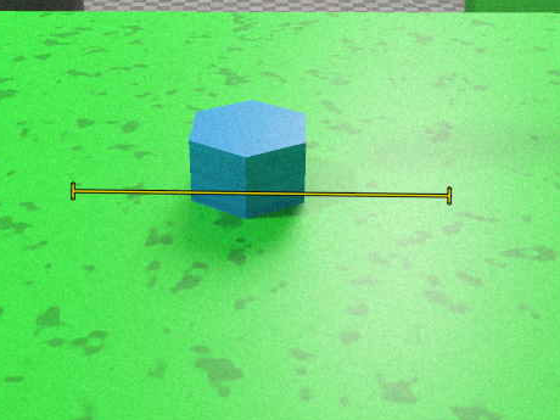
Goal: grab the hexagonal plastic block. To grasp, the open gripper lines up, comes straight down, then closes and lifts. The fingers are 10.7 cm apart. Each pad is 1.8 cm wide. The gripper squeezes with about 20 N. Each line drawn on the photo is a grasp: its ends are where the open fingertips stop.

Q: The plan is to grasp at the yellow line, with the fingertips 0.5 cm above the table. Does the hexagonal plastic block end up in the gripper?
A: Yes
